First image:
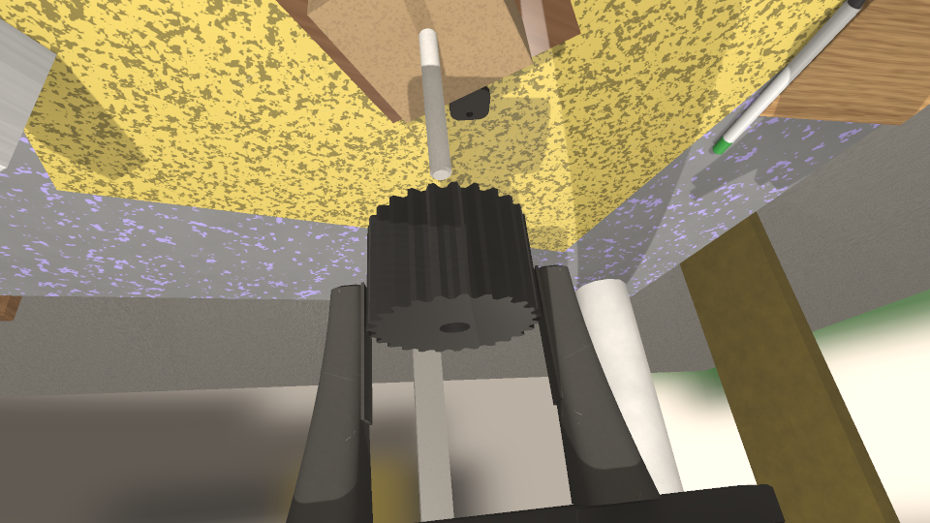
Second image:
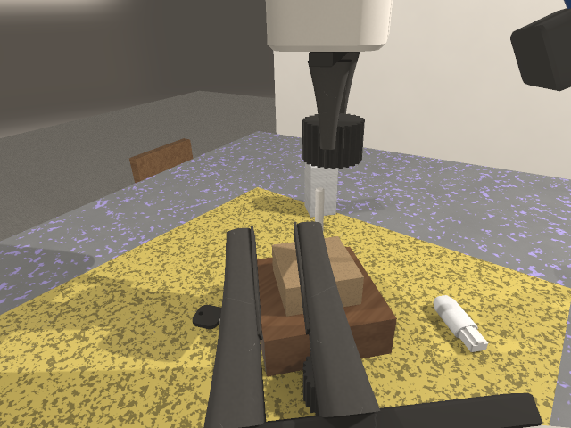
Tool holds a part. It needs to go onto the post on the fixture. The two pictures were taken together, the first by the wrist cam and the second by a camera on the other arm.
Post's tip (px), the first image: [441, 175]
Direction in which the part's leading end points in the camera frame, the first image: [-0.08, -0.89, 0.44]
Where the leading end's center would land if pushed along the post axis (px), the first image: [440, 157]
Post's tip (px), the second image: [320, 188]
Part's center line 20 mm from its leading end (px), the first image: [453, 310]
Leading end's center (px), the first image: [447, 228]

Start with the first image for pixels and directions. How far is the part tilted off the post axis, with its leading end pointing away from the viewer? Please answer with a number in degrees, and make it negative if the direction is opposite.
-0.5
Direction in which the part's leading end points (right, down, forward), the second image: [0.03, 0.89, 0.46]
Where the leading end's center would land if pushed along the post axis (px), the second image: [330, 189]
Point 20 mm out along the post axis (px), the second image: [320, 159]
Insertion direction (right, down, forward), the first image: [-0.10, -0.89, 0.45]
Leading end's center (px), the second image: [332, 158]

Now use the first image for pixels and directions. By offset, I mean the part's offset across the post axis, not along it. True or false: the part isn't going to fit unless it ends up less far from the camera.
False
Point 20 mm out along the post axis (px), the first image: [447, 240]

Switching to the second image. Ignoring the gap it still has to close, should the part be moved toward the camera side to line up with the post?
No

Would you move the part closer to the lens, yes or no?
No

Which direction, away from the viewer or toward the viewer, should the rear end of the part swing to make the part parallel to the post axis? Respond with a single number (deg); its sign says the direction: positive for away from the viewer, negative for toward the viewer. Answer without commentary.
-1.0

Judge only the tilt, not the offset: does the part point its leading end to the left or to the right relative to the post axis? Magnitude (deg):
Right, 0.3 deg
